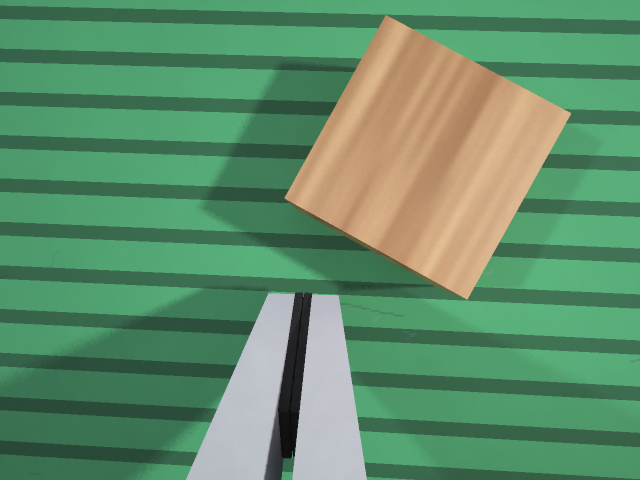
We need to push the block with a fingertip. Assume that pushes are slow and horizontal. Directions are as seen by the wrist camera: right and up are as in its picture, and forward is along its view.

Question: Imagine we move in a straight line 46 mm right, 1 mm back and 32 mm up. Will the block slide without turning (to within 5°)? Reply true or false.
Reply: false

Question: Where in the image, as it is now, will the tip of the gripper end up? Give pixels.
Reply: (480, 191)

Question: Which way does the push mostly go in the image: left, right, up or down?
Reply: right

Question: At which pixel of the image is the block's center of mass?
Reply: (413, 168)

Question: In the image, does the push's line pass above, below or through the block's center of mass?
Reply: Below it

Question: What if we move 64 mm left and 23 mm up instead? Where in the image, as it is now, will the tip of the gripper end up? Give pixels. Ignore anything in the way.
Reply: (62, 227)
